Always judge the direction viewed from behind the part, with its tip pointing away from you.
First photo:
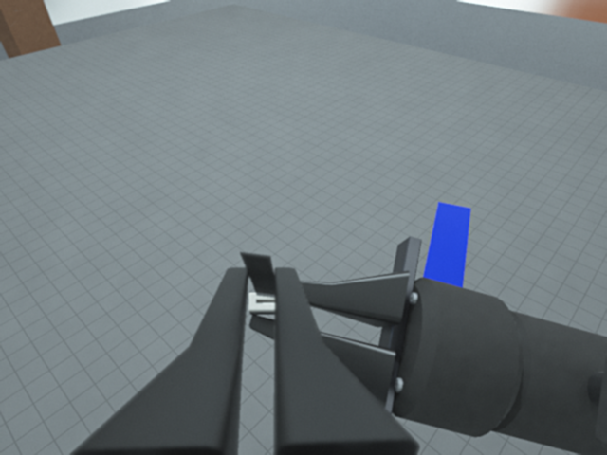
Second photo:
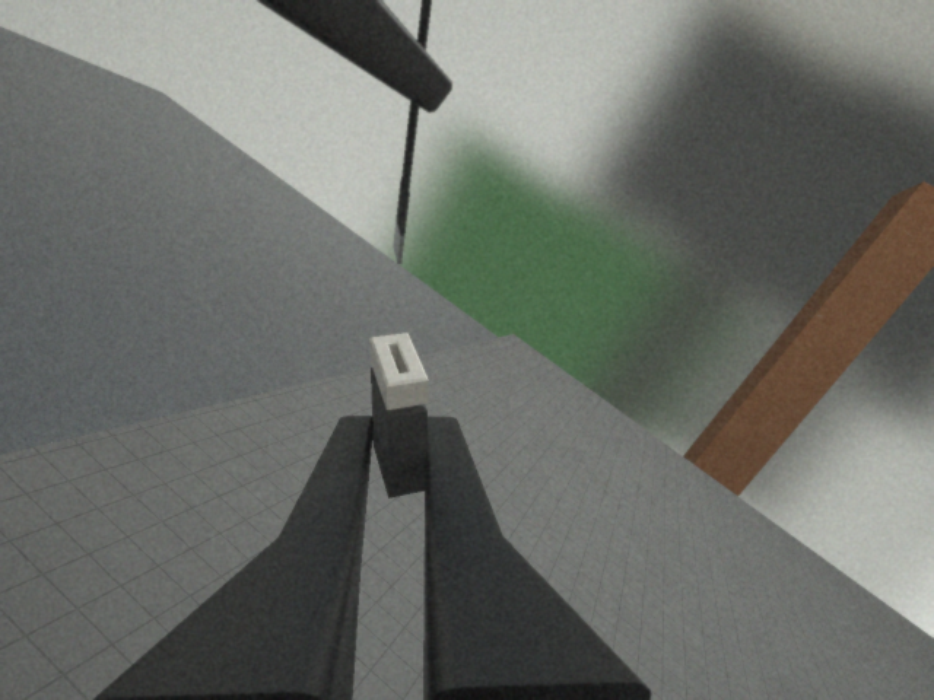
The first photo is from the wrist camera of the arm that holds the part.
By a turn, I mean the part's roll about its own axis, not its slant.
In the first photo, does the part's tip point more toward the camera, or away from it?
Away

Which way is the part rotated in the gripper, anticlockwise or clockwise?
Clockwise
